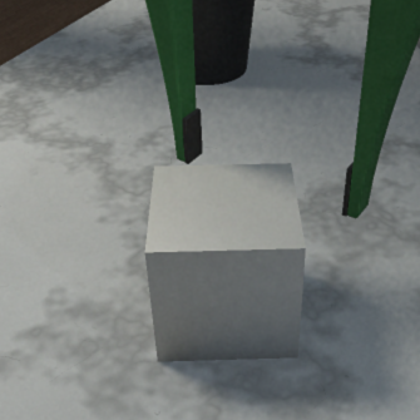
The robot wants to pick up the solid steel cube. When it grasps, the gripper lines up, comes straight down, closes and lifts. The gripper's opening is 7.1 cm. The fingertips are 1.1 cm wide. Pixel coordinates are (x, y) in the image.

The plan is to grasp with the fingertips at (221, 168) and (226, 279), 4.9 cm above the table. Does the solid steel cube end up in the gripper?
Yes
